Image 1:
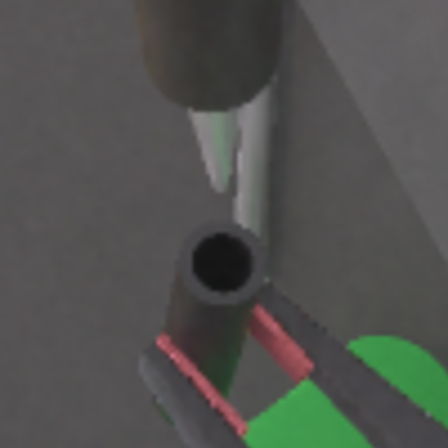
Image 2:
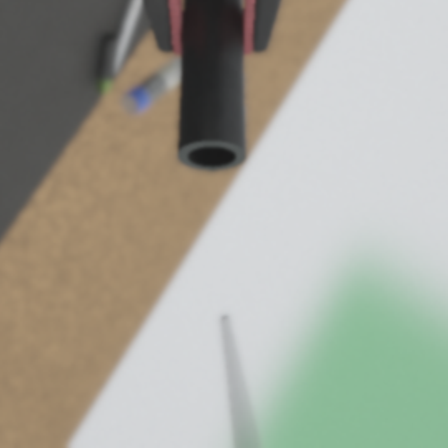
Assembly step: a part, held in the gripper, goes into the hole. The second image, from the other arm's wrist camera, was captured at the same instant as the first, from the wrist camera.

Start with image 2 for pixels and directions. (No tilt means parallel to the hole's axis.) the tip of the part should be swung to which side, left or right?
right
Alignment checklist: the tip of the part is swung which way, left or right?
left
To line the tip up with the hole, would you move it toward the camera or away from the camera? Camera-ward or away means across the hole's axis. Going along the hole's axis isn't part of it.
toward
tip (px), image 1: (220, 186)
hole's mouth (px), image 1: (222, 262)
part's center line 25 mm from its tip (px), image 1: (216, 129)
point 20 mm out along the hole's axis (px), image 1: (236, 207)
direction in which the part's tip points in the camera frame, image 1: [0.02, 0.43, 0.90]
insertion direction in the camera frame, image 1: [-0.09, 0.55, 0.83]
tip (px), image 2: (224, 316)
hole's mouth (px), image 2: (211, 157)
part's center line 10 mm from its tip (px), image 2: (236, 384)
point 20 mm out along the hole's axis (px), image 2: (211, 268)
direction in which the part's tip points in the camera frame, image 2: [-0.18, -0.80, 0.57]
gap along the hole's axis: 27.0 mm
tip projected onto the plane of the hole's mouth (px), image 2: (224, 161)
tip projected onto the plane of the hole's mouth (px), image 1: (202, 263)
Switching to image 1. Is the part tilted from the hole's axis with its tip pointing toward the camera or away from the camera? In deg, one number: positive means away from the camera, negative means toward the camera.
9
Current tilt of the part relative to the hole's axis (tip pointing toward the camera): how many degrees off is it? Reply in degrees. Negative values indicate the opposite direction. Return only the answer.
-9
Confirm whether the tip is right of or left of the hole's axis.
left
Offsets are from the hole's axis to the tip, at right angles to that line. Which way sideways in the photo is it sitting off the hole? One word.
left
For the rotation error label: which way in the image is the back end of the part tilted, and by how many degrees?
Left, 4°
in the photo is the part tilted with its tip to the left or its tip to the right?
right
